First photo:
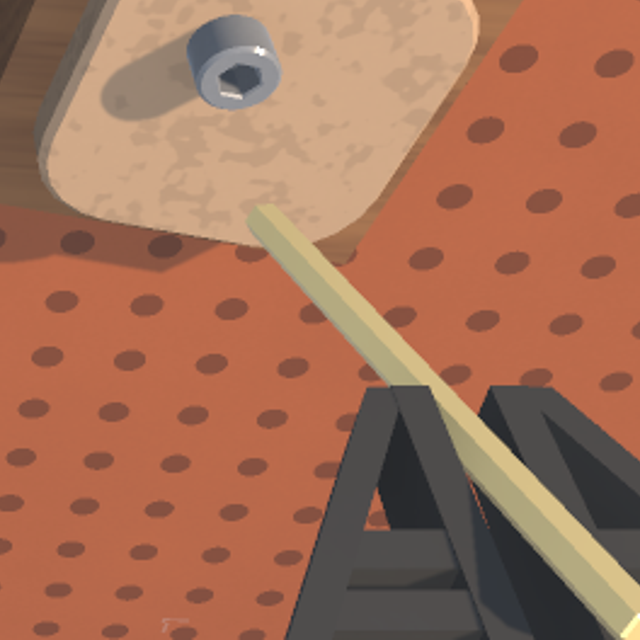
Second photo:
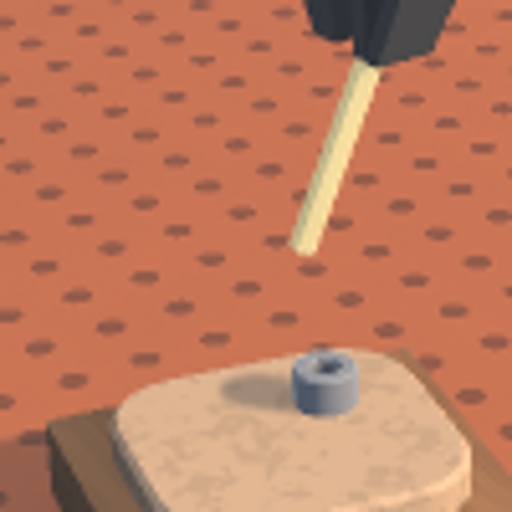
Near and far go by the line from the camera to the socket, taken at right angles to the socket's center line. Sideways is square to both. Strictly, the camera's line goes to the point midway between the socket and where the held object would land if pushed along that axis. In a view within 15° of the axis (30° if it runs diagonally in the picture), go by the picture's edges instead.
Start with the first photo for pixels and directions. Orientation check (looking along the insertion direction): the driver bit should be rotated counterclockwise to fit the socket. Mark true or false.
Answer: False
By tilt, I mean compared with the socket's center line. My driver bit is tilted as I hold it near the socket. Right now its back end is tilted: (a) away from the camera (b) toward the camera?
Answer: b
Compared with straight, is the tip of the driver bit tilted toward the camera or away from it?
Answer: The tip is tilted 13° away from the camera.
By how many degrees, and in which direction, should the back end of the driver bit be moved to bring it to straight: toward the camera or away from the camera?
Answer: 13°, away from the camera
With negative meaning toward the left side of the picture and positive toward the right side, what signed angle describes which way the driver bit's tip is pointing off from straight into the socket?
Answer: -16°
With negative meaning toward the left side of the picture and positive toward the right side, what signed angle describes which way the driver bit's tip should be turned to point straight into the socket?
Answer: +16°
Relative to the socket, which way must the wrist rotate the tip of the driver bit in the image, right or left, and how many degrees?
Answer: Right, 16 degrees
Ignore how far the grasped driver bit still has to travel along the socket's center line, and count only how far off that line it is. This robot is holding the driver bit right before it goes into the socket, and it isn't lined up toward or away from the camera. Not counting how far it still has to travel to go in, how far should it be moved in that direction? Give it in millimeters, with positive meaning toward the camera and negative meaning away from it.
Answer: +1.1 mm
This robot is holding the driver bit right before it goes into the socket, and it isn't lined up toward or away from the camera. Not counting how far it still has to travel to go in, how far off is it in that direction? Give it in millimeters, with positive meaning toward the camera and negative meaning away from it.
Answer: -1.1 mm
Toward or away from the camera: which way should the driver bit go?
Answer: Toward the camera
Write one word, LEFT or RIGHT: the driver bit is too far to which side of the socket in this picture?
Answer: LEFT
